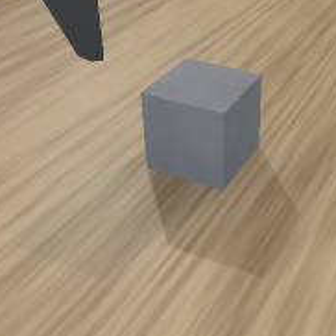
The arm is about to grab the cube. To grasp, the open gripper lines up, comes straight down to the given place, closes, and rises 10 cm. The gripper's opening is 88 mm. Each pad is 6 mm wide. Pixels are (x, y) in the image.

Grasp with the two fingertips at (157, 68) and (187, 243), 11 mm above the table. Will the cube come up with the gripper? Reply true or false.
false
